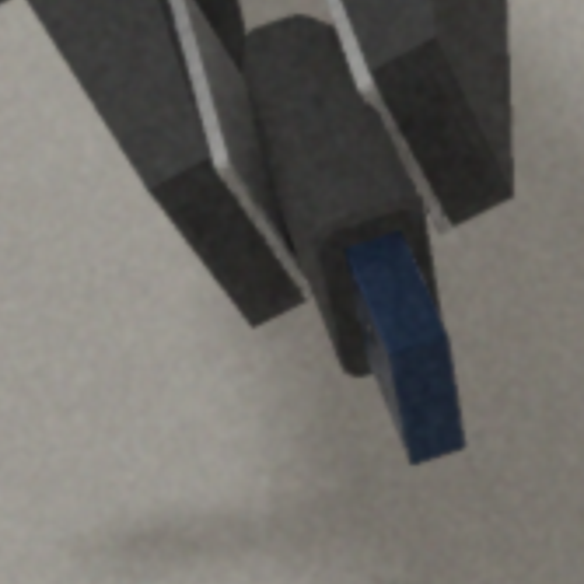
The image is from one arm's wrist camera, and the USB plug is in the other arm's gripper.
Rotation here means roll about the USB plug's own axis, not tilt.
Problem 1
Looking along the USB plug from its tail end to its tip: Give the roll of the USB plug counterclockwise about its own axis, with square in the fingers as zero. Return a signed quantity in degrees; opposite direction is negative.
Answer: +15
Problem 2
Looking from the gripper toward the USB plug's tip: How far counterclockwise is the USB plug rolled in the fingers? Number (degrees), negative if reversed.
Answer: +15
